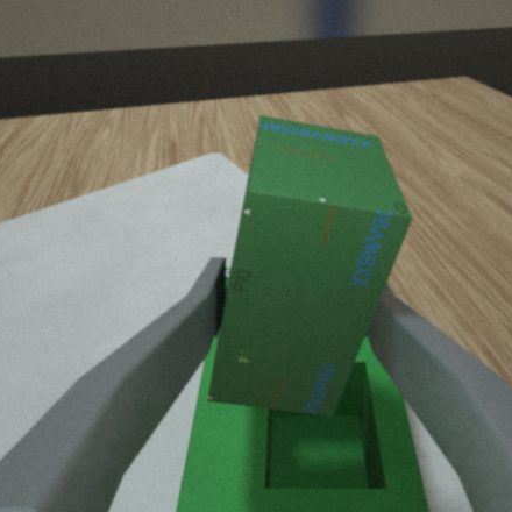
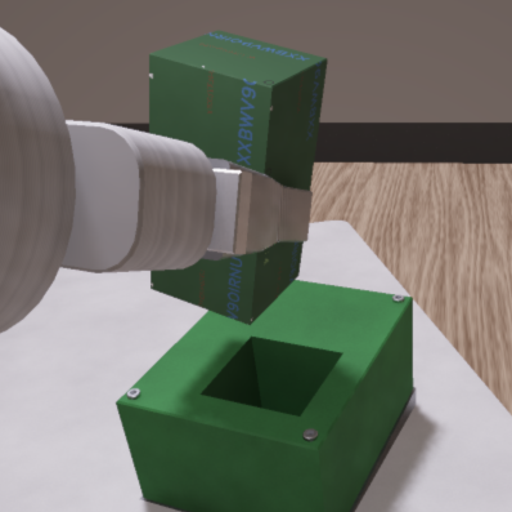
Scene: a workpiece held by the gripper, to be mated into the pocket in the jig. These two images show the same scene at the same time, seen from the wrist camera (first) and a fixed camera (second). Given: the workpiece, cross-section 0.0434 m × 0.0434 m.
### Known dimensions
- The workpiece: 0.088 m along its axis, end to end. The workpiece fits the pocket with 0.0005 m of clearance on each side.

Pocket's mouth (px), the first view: (321, 417)
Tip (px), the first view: (272, 347)
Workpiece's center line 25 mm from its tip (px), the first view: (285, 302)
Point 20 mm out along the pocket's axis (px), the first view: (323, 389)
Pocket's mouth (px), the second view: (273, 373)
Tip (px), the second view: (227, 282)
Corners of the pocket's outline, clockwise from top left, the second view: (251, 336), (343, 353), (300, 416), (199, 394)
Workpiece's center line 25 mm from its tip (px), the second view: (231, 226)
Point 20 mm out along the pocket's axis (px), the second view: (268, 332)
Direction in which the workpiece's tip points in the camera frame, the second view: [-0.13, 0.80, 0.59]
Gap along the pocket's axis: 35.8 mm
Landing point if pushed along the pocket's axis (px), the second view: (239, 356)
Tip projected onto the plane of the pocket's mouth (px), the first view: (274, 399)

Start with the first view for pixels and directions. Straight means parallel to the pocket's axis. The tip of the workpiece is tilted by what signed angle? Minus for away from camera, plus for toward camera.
+3°

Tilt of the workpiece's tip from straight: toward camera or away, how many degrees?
Toward, 3°

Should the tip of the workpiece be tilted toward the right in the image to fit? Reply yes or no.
yes

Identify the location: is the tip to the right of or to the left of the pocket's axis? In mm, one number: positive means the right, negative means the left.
-19.8

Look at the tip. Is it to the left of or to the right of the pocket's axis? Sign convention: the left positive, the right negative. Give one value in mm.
19.8

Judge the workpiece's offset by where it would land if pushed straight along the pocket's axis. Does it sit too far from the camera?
Yes.

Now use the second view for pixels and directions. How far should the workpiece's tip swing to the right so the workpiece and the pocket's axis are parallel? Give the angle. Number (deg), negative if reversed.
11

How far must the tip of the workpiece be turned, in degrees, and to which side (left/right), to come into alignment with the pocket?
11 degrees, right

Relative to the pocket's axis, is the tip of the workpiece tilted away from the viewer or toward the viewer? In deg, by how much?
4 degrees away

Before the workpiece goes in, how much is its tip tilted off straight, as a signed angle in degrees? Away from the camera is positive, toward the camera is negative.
+4°
